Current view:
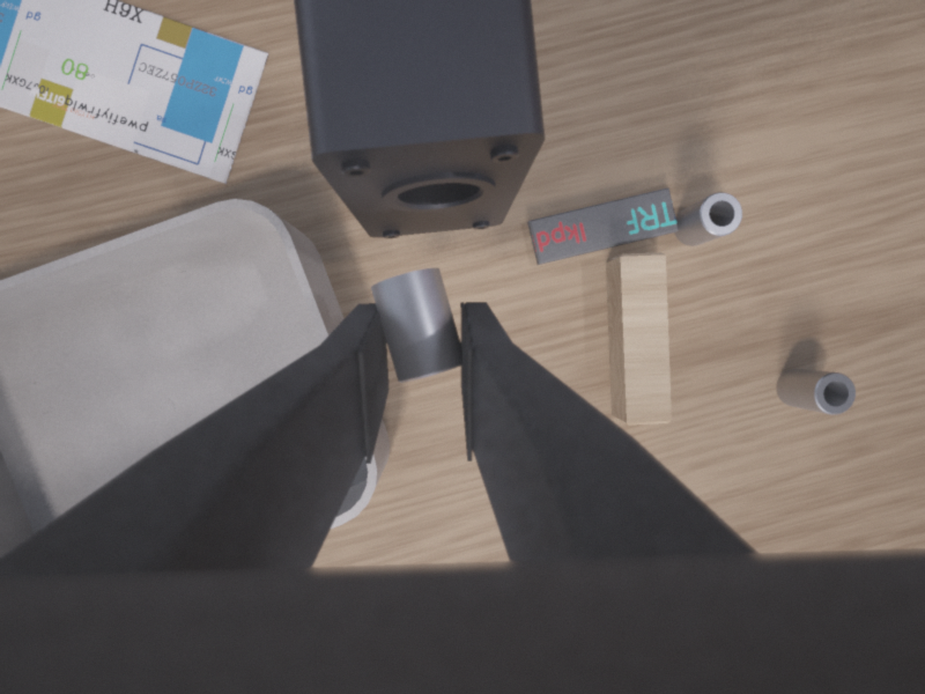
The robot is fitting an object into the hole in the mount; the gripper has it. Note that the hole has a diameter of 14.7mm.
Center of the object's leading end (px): (405, 278)
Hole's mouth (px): (439, 197)
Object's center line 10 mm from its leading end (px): (419, 328)
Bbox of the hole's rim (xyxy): [397, 184, 480, 208]
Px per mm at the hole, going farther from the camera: 1.6
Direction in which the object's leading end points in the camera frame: [-0.28, -0.96, -0.03]
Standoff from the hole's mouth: 12.9 mm
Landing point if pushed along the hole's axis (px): (398, 210)

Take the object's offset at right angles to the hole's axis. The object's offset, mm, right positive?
-7.8 mm

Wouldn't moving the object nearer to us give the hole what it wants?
Yes

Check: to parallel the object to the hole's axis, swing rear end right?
No
